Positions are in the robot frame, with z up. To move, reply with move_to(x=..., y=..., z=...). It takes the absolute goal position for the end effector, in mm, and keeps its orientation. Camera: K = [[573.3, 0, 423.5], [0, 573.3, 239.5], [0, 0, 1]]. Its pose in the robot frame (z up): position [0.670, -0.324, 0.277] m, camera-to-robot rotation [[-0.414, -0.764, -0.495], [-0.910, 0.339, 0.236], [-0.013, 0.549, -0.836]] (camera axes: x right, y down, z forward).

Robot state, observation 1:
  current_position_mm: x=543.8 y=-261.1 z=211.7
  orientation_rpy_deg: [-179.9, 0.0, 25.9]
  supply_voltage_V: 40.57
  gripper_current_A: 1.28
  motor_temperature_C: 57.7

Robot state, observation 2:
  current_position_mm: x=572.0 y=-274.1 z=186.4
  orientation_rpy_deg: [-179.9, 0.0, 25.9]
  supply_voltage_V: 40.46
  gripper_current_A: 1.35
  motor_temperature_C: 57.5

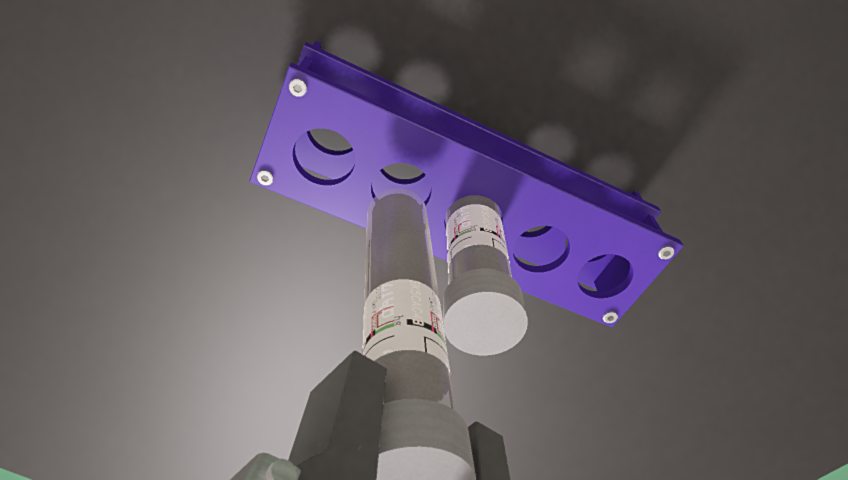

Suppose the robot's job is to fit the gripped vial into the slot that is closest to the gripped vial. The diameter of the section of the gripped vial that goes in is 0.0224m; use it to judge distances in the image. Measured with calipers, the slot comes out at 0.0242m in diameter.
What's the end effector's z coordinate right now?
186.4
